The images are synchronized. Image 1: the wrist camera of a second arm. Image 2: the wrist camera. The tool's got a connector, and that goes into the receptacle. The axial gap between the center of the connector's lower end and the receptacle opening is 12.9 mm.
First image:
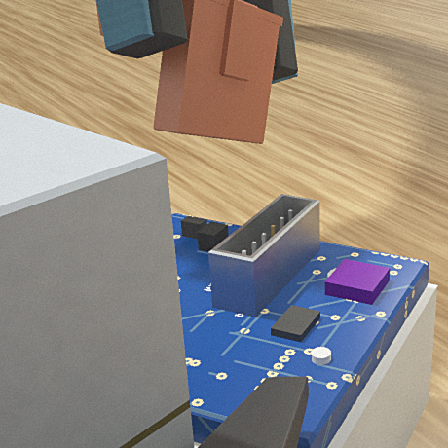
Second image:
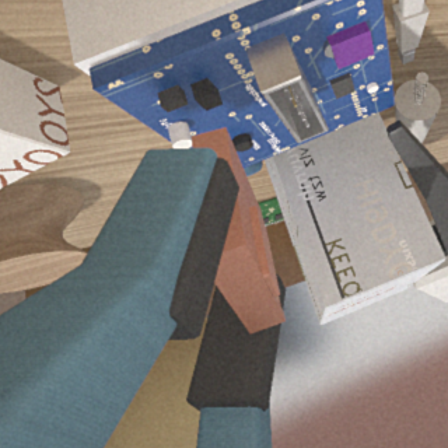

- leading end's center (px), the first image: [211, 137]
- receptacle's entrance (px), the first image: [268, 223]
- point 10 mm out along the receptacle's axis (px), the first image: [266, 178]
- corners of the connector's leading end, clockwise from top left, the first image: [152, 129], [240, 140], [263, 144], [177, 133]
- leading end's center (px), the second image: [230, 176]
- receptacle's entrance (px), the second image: [299, 114]
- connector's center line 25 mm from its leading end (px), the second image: [245, 274]
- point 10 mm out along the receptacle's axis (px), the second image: [312, 148]
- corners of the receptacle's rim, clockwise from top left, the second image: [268, 93], [298, 81], [324, 131], [301, 140]
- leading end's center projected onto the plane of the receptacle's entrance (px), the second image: [215, 127]
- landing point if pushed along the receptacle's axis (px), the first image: [215, 192]
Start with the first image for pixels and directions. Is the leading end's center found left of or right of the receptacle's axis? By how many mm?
left, 11 mm
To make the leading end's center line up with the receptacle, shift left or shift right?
right
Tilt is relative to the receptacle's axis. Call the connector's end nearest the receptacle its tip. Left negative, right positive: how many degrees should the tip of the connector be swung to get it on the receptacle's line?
10°
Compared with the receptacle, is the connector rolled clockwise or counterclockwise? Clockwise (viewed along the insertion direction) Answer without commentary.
clockwise
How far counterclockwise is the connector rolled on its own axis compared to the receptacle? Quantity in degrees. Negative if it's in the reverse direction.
-10
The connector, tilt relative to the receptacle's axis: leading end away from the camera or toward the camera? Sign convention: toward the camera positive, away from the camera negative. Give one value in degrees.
18
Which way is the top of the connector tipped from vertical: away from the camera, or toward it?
away
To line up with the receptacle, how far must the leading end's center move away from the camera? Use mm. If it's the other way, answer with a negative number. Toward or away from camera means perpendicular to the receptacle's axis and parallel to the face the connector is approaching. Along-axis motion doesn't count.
-18
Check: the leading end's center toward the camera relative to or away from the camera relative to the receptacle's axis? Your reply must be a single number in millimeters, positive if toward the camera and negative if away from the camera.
-18
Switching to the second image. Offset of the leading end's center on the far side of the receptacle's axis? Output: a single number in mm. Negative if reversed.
-6
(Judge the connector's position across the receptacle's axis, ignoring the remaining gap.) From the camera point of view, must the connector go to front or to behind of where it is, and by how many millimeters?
To behind, 6 mm
